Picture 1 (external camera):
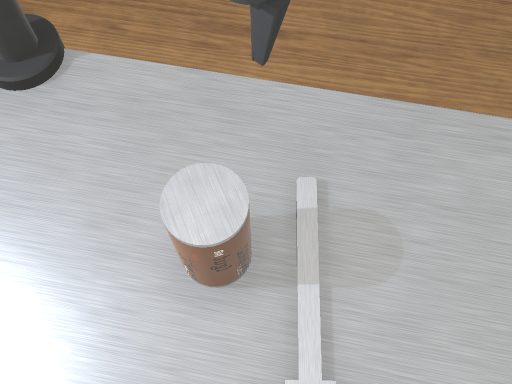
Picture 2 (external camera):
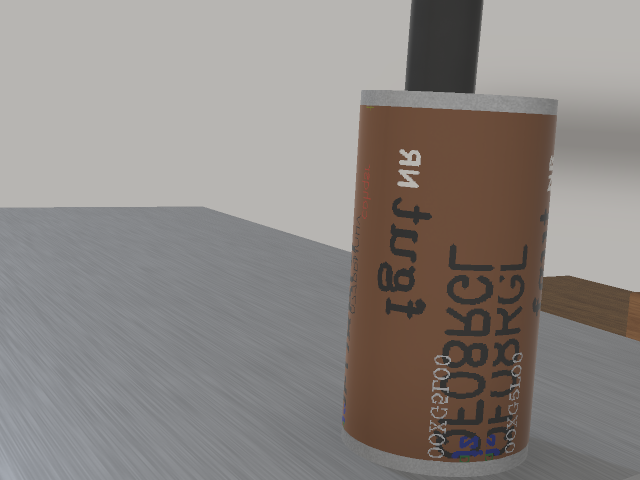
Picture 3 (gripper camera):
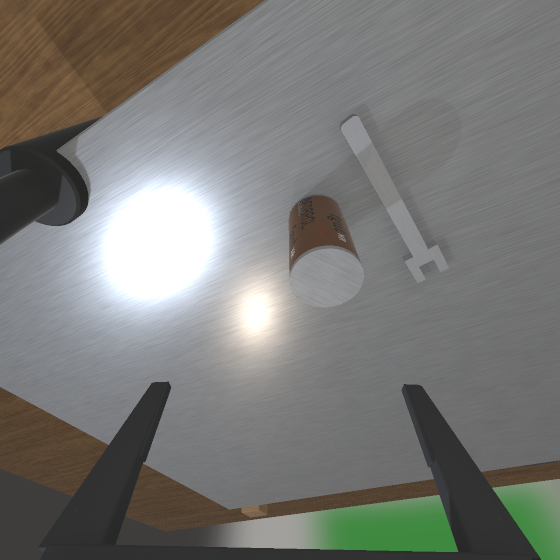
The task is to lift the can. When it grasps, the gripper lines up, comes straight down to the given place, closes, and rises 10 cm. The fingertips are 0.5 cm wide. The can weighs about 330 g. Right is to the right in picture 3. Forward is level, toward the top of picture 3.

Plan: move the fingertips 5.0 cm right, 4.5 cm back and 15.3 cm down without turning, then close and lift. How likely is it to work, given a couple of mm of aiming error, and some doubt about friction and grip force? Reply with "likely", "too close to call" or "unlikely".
likely

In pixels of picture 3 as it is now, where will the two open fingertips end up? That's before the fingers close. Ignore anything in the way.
(285, 268) and (391, 268)
